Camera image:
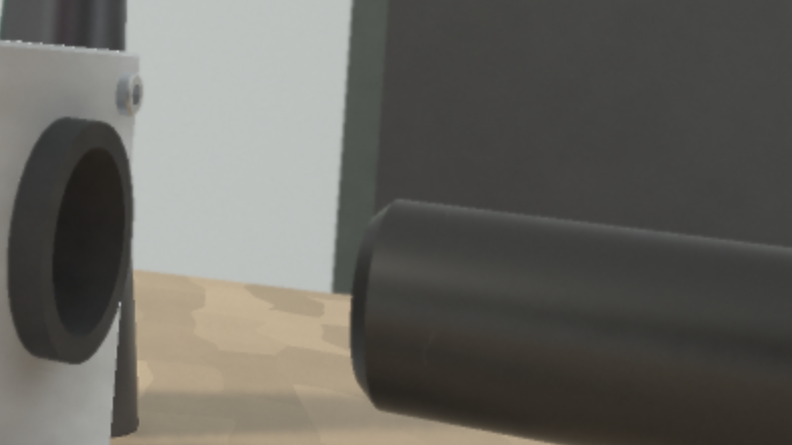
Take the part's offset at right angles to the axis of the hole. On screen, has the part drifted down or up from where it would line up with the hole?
Down
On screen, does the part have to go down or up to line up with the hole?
Up
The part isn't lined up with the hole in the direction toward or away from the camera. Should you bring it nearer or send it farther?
Farther
